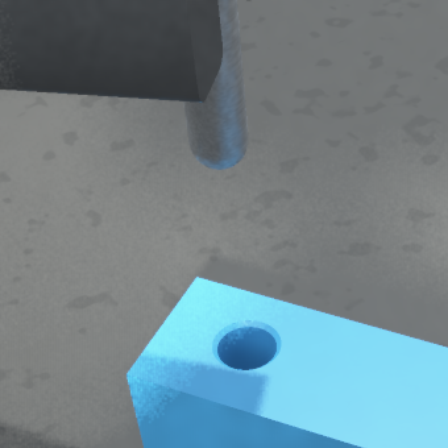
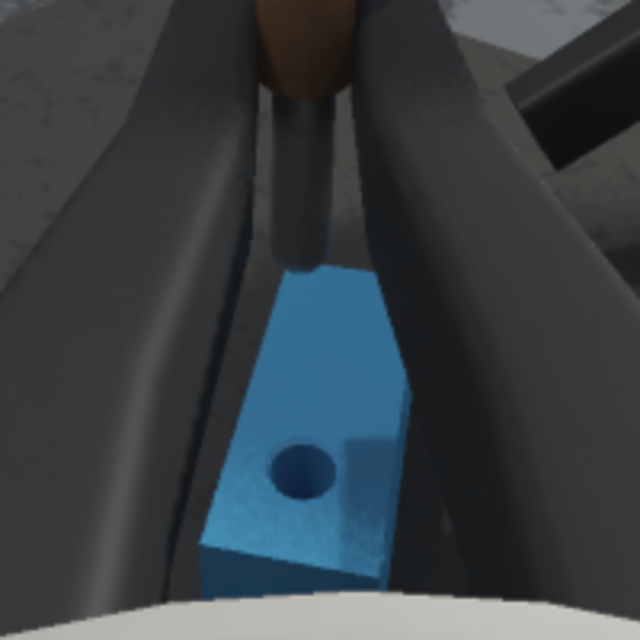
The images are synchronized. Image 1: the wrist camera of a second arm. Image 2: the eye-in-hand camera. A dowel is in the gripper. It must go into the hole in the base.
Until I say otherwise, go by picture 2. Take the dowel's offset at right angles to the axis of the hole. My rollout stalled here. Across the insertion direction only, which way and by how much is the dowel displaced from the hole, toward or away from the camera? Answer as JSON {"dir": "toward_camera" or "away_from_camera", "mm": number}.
{"dir": "toward_camera", "mm": 0.7}
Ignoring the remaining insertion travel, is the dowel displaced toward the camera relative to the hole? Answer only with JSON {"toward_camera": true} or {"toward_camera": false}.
{"toward_camera": true}
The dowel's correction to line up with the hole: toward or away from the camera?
Away
